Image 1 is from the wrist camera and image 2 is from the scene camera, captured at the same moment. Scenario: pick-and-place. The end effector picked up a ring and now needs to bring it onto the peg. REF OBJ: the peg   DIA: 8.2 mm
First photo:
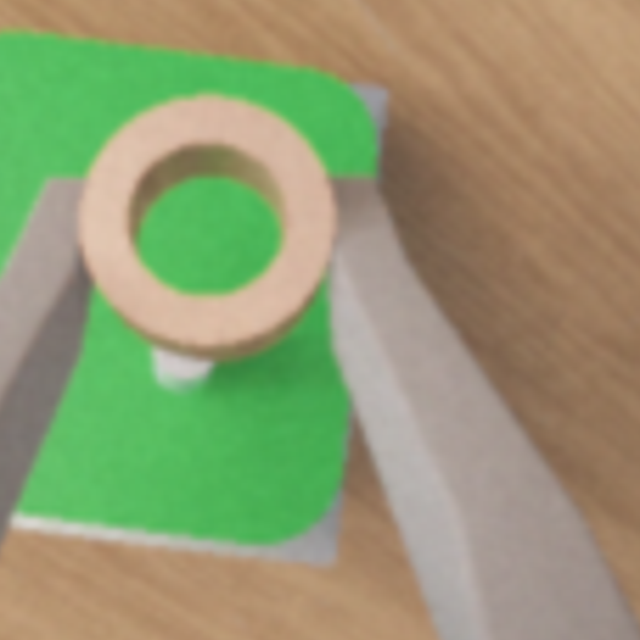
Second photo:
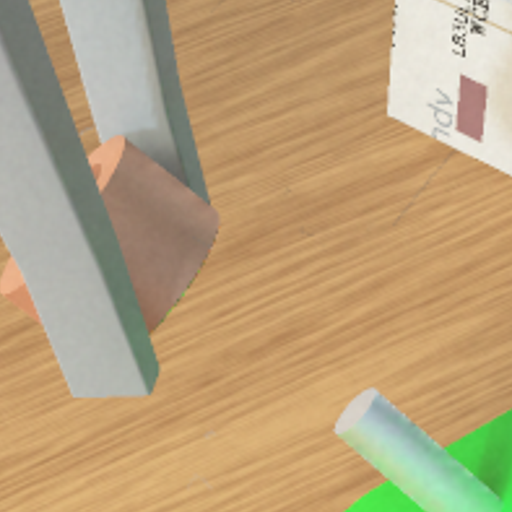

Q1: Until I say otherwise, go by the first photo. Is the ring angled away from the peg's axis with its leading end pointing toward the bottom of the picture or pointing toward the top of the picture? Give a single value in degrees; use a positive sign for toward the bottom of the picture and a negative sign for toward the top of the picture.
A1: 1

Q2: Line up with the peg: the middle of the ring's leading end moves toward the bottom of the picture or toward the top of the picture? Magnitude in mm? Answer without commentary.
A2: Down, 8.4 mm

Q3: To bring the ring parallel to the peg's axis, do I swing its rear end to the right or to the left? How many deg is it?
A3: Right, 4 degrees

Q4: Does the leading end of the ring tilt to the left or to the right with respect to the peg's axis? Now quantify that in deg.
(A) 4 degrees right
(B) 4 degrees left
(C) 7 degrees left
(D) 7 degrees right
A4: A

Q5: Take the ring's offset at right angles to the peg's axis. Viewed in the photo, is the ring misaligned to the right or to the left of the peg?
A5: Right

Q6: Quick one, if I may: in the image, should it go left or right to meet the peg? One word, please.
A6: left
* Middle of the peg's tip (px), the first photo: (185, 348)
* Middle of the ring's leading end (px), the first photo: (211, 248)
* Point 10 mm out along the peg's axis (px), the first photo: (186, 339)
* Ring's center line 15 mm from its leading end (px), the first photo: (207, 222)
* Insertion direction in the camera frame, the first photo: [-0.05, 0.23, 0.97]
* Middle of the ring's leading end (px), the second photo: (157, 289)
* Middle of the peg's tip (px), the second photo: (355, 410)
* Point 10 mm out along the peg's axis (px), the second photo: (301, 364)
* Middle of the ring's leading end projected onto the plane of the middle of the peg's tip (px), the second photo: (319, 428)
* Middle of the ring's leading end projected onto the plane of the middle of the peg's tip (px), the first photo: (203, 286)

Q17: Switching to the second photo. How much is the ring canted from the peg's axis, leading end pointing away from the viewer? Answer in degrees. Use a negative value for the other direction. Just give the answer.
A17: 2

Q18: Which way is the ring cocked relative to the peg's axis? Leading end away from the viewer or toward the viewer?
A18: Away
